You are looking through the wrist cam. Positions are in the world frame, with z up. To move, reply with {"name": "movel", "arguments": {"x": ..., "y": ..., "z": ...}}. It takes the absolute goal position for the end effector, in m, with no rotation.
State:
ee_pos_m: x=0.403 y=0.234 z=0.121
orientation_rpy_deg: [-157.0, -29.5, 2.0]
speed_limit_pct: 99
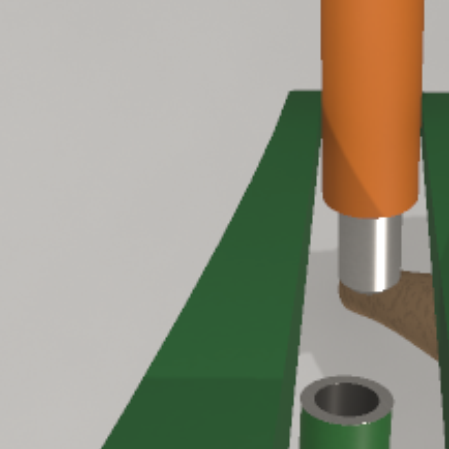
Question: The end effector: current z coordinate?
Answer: 0.121
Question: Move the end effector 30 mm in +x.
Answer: {"name": "movel", "arguments": {"x": 0.433, "y": 0.234, "z": 0.121}}
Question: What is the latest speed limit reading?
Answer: 99%
